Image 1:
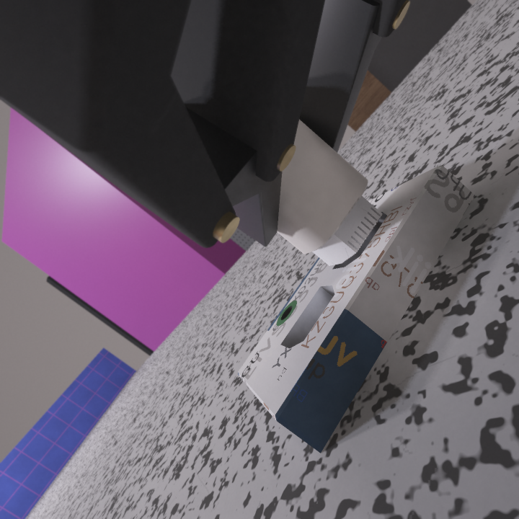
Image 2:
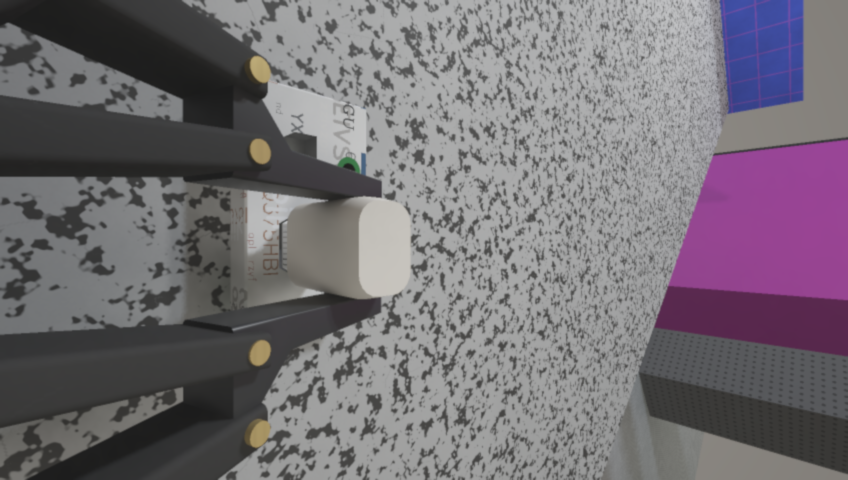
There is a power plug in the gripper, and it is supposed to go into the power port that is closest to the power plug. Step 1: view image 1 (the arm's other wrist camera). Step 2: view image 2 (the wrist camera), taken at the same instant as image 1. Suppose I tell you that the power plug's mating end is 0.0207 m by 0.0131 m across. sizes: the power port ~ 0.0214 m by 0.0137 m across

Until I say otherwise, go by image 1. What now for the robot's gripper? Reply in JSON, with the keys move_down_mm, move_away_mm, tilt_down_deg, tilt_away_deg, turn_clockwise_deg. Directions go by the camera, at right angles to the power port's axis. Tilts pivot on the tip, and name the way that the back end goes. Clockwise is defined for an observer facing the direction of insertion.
{"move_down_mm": -0.2, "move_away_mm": -0.2, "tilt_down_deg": 0, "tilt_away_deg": 0, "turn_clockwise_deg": 0}
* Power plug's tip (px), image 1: (358, 237)
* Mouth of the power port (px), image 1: (361, 239)
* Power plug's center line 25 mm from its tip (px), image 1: (294, 183)
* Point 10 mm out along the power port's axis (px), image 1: (336, 218)
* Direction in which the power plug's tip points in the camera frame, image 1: [0.77, 0.62, 0.12]
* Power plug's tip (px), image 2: (300, 245)
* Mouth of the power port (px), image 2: (298, 245)
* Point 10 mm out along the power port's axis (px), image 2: (313, 245)
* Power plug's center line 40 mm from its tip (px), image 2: (372, 247)
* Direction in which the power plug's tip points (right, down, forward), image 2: [-0.71, -0.01, 0.71]
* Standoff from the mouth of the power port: 1.1 mm
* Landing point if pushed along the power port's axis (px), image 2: (299, 245)
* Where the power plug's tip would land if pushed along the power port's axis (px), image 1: (360, 239)
